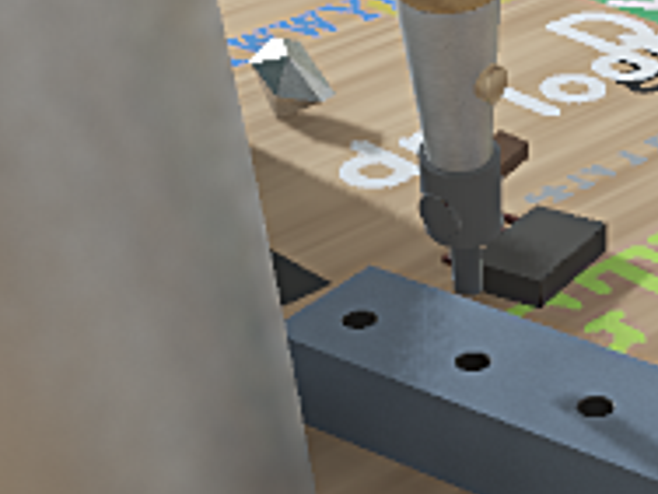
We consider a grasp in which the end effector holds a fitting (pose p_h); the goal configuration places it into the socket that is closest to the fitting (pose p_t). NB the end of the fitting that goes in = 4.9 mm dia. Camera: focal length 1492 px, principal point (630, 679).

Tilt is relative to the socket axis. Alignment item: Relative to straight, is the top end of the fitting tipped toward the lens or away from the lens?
The top end is tipped 10° toward the lens.
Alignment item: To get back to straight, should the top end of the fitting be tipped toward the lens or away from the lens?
The top end should be tipped 10° away from the lens.
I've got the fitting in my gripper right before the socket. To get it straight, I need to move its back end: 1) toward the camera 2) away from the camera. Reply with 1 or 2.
2
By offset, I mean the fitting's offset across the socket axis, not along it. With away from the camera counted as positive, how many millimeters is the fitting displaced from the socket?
5.7 mm
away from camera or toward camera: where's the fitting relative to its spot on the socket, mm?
away from camera, 5.7 mm
